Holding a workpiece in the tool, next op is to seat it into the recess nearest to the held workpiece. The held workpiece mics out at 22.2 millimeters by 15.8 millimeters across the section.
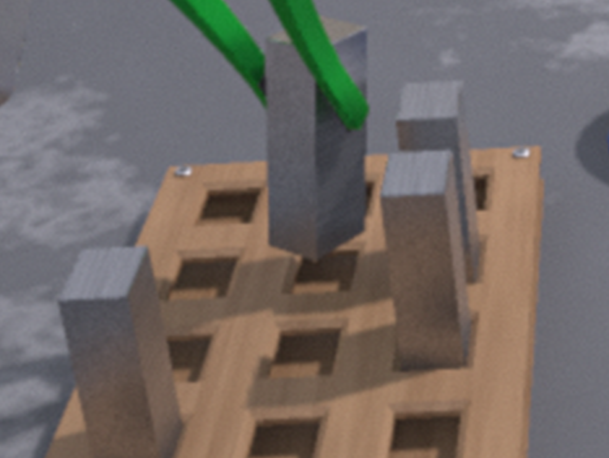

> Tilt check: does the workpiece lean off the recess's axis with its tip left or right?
Left
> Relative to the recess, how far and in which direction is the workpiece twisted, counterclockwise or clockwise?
It's twisted 29° clockwise.
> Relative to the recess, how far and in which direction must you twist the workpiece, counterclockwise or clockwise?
Twist it 29° counterclockwise.
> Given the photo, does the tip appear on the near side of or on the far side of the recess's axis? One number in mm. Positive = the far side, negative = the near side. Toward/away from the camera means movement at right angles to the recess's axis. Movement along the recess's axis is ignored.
-3.1
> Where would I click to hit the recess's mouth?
[324, 266]
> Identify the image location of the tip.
[317, 239]
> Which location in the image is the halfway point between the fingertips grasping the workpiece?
[326, 120]
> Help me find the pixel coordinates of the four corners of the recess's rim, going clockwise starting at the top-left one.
[300, 247], [359, 244], [349, 286], [288, 290]
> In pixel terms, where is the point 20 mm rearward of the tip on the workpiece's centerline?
[317, 171]
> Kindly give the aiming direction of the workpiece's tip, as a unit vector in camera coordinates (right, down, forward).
[-0.05, 0.92, 0.38]
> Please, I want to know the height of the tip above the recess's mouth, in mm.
10.4
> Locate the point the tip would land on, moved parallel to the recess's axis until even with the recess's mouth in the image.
[322, 272]
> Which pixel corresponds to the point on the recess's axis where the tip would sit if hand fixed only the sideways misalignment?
[319, 233]
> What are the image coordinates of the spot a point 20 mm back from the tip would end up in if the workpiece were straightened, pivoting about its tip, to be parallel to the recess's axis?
[307, 173]
